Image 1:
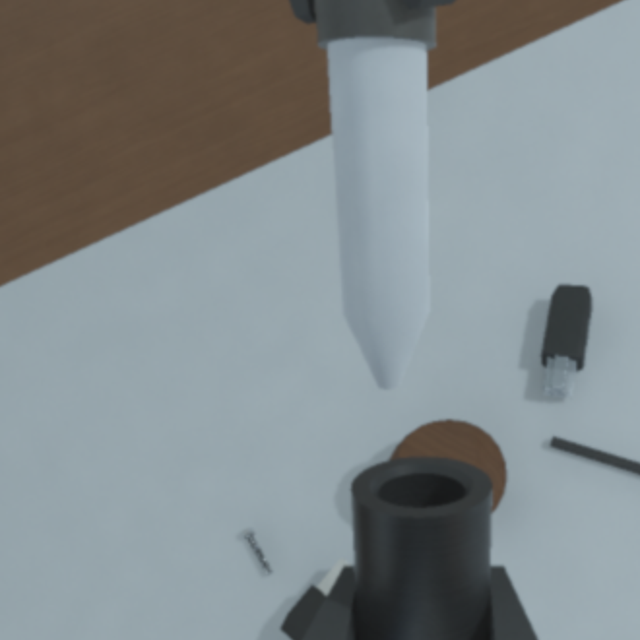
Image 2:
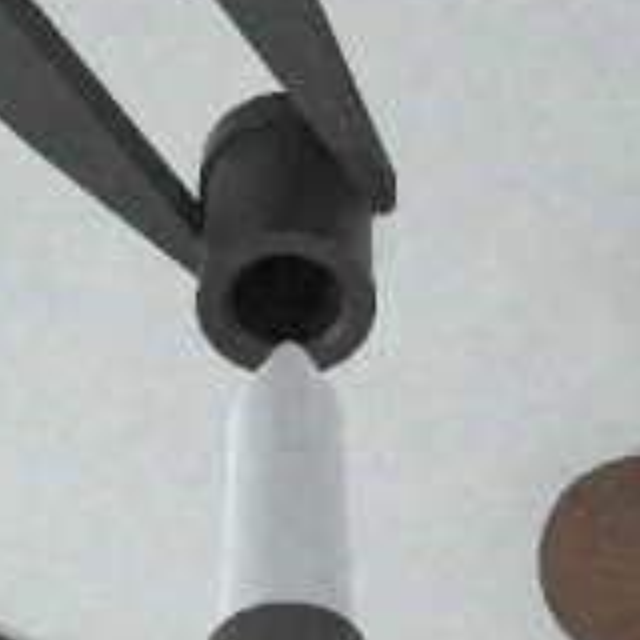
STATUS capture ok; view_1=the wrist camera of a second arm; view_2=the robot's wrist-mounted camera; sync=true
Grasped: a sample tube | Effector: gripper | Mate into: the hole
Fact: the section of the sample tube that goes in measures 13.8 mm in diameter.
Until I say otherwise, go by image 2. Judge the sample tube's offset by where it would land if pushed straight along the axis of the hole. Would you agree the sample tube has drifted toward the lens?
Yes
